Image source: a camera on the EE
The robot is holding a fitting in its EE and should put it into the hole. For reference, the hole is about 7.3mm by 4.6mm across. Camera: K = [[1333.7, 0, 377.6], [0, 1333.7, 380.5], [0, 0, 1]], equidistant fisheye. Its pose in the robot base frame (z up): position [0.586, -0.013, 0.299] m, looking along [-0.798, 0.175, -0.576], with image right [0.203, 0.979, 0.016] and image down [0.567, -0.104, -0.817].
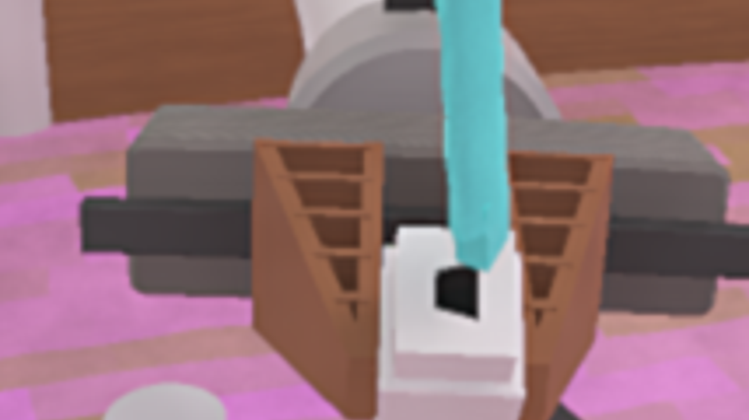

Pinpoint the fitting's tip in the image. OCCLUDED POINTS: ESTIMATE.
(480, 252)

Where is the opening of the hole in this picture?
(457, 289)

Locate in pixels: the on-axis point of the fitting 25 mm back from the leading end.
(471, 42)

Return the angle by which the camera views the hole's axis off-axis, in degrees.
31°

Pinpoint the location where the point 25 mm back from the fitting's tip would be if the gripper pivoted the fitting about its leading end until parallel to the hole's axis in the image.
(506, 107)

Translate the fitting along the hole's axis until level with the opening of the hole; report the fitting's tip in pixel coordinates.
(476, 276)

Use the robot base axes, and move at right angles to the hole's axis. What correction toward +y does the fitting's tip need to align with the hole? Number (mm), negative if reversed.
-2.5

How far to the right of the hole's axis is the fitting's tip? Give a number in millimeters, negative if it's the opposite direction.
1.8

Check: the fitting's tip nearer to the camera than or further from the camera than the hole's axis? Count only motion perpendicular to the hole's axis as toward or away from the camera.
Further

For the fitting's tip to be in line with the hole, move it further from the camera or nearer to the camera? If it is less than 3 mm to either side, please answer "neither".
neither

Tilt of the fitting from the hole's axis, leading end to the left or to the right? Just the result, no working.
Right

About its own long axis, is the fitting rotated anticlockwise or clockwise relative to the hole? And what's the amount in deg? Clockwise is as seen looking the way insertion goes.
Clockwise, 21°

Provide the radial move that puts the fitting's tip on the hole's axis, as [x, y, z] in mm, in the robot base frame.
[1.1, -2.5, -0.8]

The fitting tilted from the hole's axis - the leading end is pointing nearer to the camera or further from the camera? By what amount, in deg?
Nearer, 21°

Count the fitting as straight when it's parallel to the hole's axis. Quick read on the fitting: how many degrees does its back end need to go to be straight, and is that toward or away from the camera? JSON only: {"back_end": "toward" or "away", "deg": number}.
{"back_end": "toward", "deg": 21}

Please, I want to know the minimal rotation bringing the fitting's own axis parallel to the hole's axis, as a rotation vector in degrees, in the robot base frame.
[-1, 23, 3]

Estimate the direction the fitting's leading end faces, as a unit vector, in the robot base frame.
[-0.08, 0.11, -0.99]
